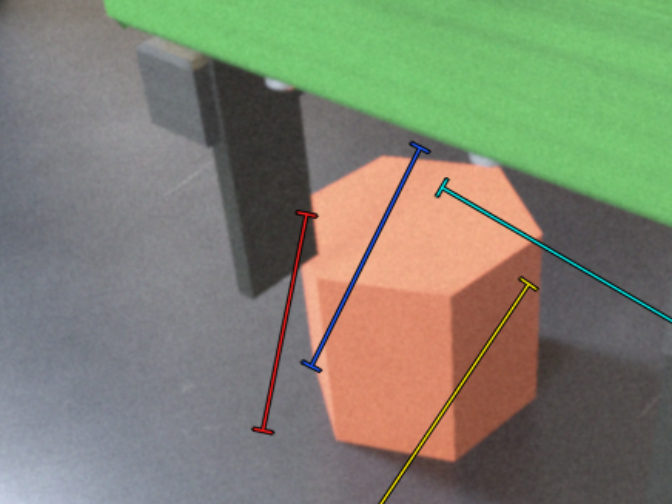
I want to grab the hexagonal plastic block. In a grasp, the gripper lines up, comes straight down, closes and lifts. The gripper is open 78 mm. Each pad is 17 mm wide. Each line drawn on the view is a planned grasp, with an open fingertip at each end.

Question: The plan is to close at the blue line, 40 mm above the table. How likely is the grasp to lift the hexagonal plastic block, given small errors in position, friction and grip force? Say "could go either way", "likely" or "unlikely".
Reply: likely
